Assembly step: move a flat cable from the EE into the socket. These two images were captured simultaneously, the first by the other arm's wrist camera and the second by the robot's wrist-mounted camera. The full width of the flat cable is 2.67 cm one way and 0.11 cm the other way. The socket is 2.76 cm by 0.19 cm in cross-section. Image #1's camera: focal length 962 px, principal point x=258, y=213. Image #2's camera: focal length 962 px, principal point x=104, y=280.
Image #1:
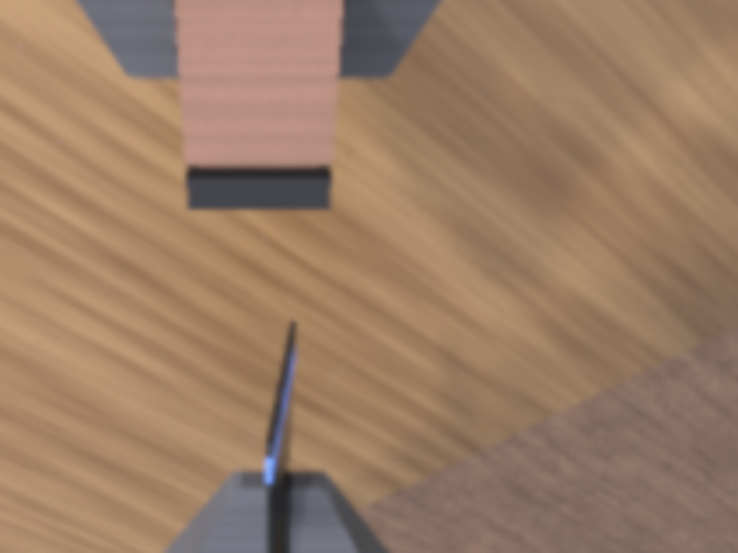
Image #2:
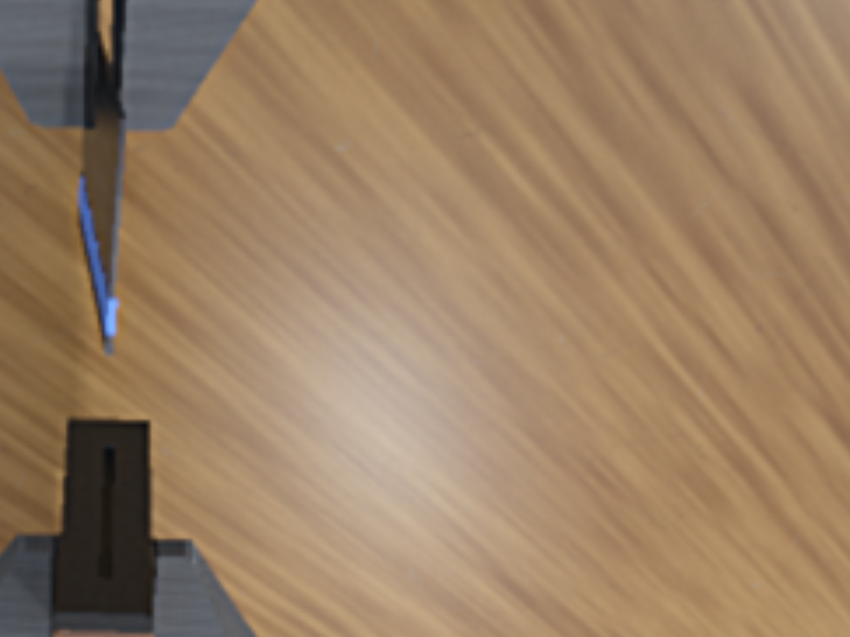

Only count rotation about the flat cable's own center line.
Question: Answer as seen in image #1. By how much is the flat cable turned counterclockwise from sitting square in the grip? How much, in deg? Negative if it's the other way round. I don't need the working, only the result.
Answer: -10
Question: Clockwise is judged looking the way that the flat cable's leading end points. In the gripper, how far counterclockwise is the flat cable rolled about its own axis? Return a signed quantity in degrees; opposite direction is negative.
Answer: 10
